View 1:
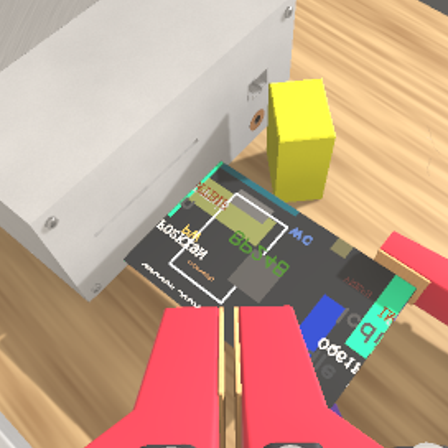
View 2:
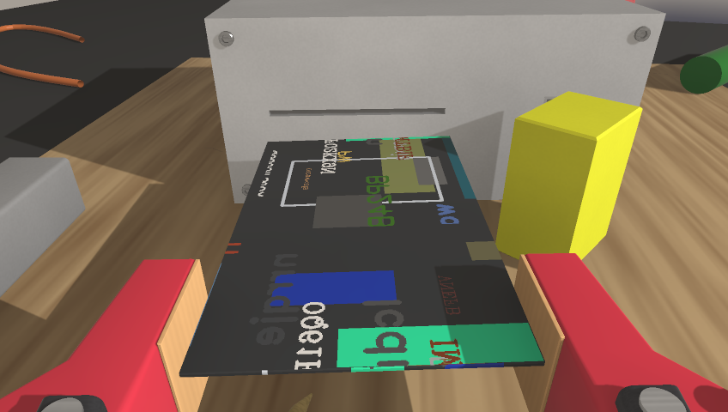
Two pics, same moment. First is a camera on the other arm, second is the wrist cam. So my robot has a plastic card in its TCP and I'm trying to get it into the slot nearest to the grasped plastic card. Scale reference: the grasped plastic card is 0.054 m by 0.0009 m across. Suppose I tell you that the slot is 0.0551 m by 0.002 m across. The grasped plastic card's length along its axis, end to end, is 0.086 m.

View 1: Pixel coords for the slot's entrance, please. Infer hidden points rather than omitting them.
[148, 185]
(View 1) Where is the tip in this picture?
[174, 208]
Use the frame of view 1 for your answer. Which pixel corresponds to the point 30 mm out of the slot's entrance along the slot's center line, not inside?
[209, 229]
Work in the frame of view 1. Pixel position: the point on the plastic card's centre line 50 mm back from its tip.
[281, 285]
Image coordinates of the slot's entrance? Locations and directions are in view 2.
[357, 112]
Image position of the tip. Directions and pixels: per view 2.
[358, 139]
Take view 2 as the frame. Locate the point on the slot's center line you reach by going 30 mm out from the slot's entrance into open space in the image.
[357, 152]
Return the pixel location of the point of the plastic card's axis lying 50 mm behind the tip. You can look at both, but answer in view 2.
[360, 234]
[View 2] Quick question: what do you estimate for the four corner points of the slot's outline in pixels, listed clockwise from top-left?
[270, 110], [444, 108], [443, 114], [270, 116]
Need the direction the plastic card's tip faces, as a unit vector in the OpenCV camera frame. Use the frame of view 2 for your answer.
[-0.01, -0.51, 0.86]
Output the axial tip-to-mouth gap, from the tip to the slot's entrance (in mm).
11.7 mm
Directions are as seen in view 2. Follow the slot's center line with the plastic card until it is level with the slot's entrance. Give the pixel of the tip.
[358, 125]
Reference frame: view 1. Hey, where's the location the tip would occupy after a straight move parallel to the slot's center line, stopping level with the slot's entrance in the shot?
[151, 192]
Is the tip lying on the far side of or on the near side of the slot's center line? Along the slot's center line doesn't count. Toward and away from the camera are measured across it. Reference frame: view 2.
Far side
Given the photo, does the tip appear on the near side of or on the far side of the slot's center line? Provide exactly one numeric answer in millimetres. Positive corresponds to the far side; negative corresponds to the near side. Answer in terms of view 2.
4.4
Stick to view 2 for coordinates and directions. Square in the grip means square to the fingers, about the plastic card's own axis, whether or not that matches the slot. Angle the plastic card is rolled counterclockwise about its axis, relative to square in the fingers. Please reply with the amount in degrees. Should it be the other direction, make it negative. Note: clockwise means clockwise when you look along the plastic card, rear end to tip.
1
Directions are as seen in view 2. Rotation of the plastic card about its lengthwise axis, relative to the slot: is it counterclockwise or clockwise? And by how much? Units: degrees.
Counterclockwise, 1 degree
